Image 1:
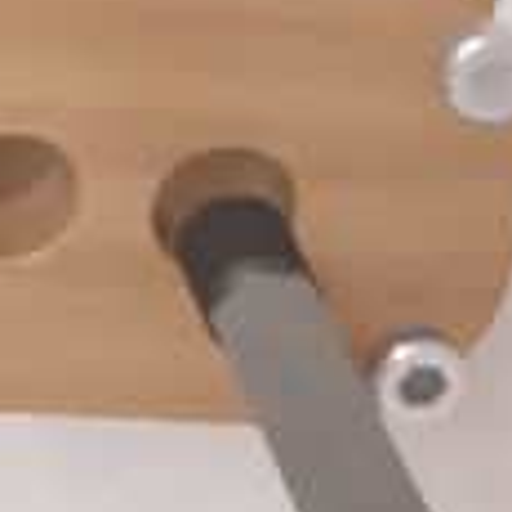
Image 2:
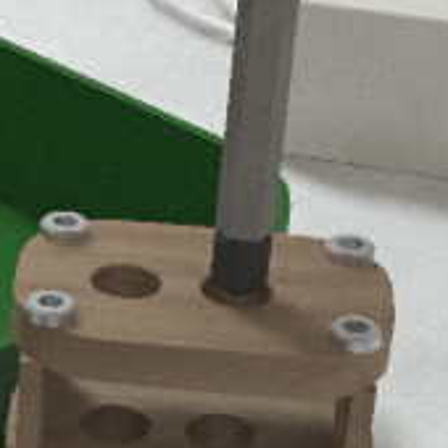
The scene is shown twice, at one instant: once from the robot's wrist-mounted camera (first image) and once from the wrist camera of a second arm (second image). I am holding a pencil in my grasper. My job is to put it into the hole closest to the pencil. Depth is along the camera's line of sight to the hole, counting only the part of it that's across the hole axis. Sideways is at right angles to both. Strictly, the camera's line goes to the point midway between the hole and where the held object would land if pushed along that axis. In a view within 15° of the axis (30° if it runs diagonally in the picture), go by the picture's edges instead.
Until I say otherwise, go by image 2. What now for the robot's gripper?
Shift the pencil 0.9 mm away from the viewer. Then guide it straight in.
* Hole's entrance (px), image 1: x=225, y=213
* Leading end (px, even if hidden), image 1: x=227, y=234
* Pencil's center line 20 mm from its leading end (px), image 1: x=330, y=448
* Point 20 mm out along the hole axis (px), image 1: x=327, y=423
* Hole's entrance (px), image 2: x=237, y=289
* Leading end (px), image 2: x=237, y=285
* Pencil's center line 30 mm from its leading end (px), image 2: x=260, y=78
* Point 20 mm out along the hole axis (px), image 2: x=251, y=154
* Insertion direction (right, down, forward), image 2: [0.00, 0.87, 0.50]
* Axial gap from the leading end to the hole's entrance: 1.0 mm
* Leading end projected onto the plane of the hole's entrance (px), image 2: x=237, y=292
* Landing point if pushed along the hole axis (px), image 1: x=223, y=225
